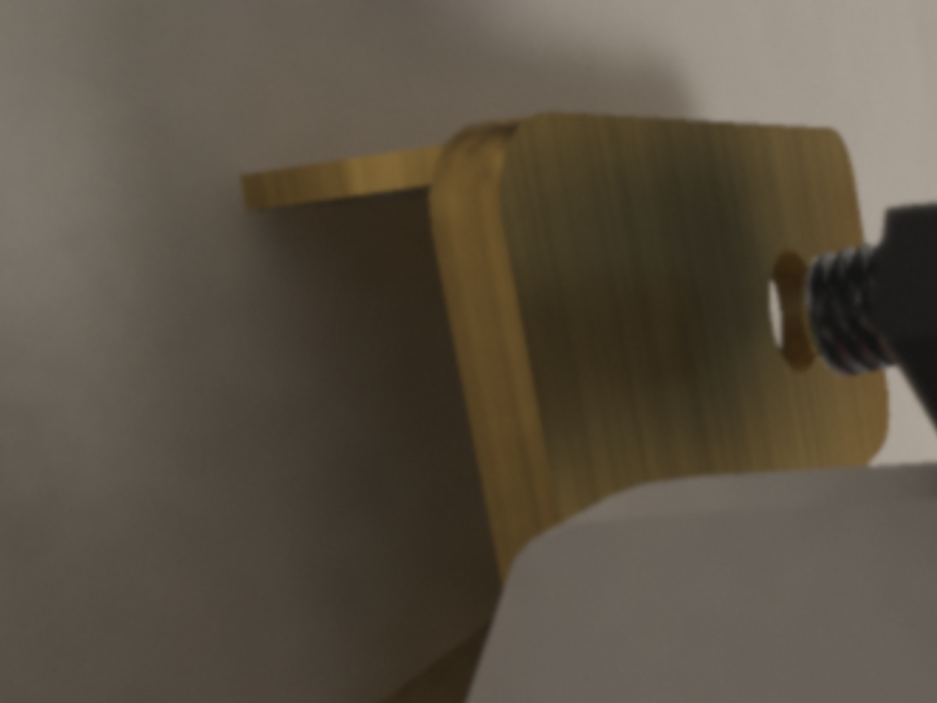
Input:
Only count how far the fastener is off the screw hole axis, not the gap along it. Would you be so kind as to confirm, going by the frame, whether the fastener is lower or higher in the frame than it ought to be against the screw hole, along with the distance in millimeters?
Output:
Lower, 1 mm
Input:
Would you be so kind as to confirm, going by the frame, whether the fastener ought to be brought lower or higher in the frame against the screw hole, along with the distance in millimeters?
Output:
Higher, 1 mm
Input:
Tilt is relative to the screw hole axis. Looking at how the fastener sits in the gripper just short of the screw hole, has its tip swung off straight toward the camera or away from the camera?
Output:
Its tip has swung 7° away from the camera.
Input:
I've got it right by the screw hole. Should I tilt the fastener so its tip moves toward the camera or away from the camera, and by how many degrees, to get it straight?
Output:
Tip toward the camera, 7°
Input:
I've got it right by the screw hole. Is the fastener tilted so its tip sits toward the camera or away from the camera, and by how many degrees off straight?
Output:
Tip away from the camera, 7°
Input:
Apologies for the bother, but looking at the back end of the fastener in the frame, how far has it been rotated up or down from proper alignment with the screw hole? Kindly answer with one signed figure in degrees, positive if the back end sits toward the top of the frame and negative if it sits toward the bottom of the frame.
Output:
+5°
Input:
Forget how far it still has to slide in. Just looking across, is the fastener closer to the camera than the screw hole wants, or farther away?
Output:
closer
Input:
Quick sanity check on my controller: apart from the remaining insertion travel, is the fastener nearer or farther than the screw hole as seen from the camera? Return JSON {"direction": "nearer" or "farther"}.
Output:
{"direction": "nearer"}
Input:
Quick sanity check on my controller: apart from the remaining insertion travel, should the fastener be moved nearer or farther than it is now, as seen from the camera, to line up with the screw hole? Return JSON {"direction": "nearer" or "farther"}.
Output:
{"direction": "farther"}
